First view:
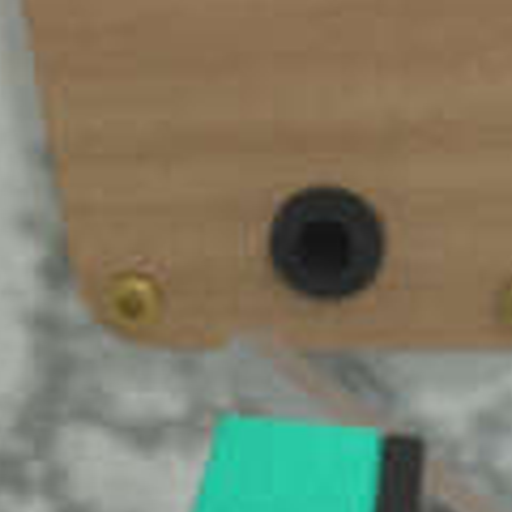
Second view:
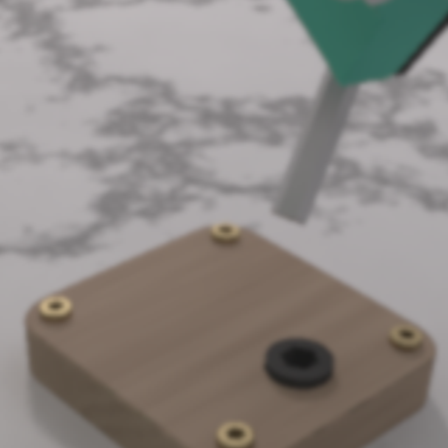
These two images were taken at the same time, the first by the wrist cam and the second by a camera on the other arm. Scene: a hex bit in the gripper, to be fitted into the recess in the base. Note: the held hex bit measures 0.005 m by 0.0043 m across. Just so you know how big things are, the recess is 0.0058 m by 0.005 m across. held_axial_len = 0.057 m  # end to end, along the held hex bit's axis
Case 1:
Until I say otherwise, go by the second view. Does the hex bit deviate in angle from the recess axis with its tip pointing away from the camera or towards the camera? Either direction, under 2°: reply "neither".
towards
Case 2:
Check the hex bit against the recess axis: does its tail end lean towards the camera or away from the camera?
away
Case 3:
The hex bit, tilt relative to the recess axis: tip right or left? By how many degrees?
16° left
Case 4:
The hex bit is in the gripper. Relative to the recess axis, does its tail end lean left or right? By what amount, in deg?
16° right
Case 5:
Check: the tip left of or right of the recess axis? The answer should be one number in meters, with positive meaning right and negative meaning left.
-0.003
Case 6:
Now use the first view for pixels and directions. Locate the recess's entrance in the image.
x=325, y=249
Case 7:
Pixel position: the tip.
x=248, y=356
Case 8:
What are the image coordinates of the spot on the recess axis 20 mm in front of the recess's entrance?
x=287, y=370
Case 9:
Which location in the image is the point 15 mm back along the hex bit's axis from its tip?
x=336, y=428
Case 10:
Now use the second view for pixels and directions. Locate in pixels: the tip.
x=287, y=219
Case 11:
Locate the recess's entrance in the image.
x=299, y=357
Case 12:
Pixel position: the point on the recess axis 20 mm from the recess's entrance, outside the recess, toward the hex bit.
x=312, y=235
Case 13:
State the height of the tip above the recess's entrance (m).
0.022
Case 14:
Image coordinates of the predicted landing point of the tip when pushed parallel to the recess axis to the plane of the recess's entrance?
x=276, y=356
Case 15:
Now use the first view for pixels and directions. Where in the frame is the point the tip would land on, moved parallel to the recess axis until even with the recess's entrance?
x=295, y=223
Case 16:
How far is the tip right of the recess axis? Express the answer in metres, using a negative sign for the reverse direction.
-0.003
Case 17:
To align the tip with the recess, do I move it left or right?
right
